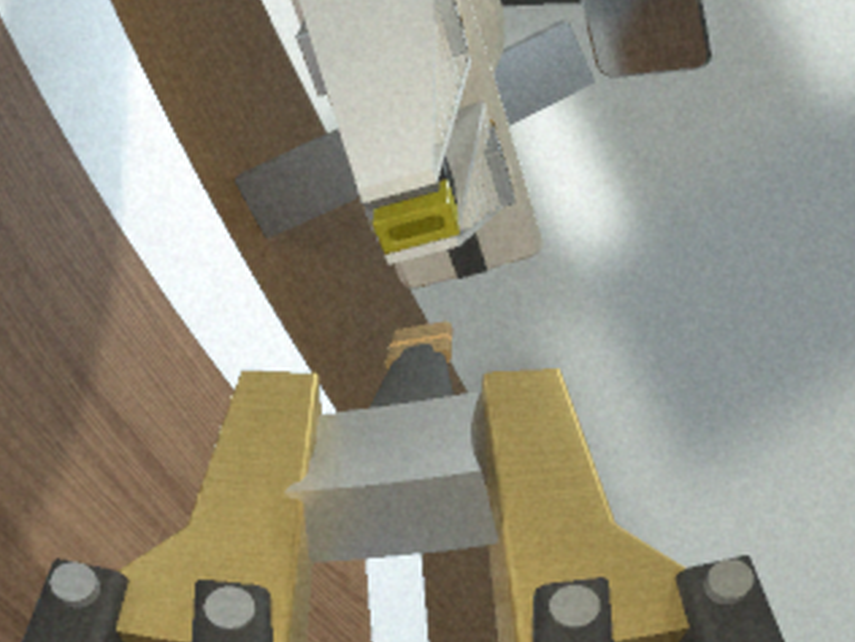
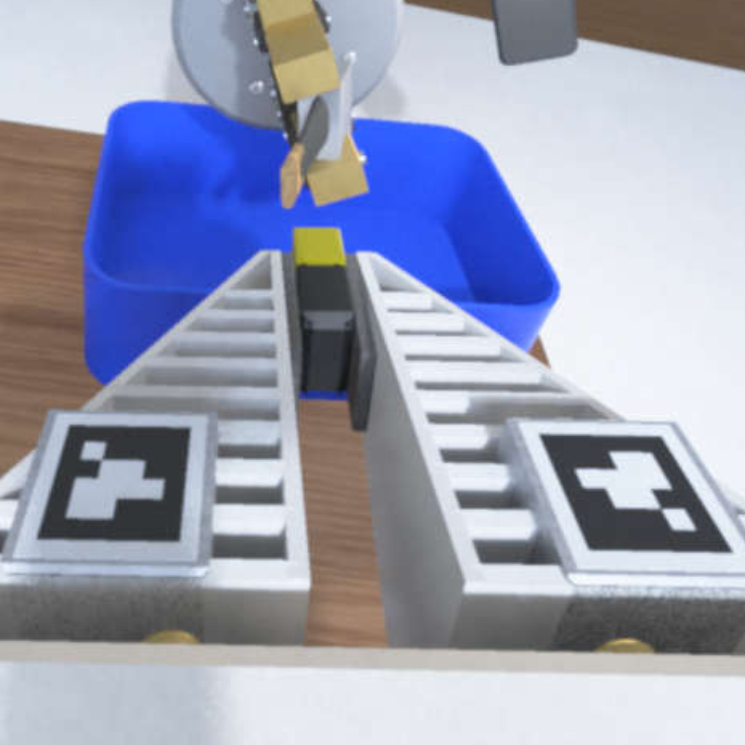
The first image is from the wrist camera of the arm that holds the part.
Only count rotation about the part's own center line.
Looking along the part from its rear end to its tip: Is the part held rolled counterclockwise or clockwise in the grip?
Counterclockwise
